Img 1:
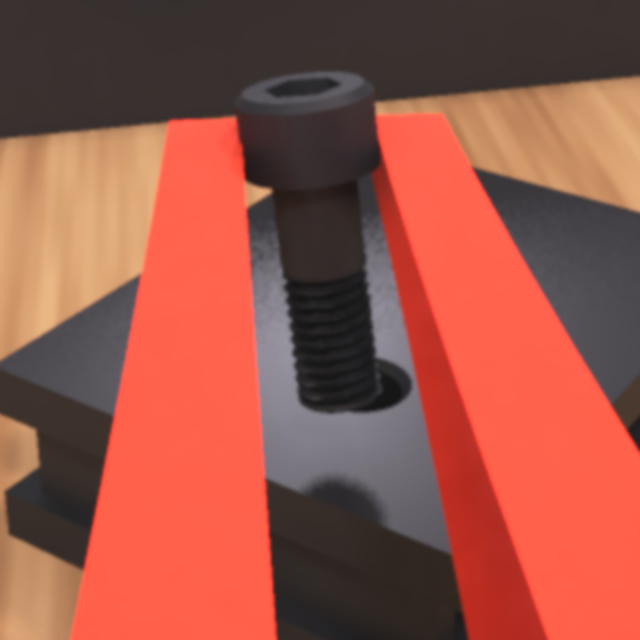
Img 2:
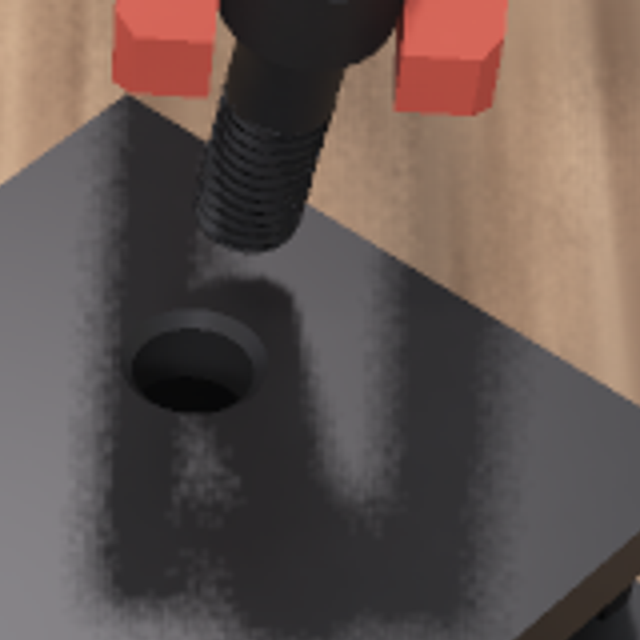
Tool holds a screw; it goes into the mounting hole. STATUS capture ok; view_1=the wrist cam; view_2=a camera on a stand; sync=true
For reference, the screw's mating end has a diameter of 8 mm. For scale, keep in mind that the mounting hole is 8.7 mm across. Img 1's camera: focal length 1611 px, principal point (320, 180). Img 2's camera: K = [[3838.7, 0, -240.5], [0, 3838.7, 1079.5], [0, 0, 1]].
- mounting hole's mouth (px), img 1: (359, 383)
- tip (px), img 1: (339, 396)
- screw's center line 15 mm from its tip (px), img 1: (321, 245)
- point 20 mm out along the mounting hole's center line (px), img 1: (361, 204)
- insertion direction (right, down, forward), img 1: [0.00, 0.90, 0.43]
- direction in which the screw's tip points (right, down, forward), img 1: [0.11, 0.95, 0.29]
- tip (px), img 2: (246, 212)
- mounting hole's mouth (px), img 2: (193, 361)
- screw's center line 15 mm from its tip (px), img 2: (285, 72)
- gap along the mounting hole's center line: 5.1 mm
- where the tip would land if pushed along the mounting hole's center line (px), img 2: (240, 266)
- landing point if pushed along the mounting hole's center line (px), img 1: (339, 442)
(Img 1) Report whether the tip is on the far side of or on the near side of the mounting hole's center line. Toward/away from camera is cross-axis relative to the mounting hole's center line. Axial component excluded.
near side
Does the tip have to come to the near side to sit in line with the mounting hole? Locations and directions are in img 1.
no
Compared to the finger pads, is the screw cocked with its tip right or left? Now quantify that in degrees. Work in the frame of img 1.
right, 6°
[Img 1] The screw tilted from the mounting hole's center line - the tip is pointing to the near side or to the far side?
near side
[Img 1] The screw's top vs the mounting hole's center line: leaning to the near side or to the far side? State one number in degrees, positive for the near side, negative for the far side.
-8
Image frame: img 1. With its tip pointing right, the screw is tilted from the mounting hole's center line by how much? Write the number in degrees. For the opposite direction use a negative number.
7
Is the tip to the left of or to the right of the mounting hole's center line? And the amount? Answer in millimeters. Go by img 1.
left, 1.9 mm
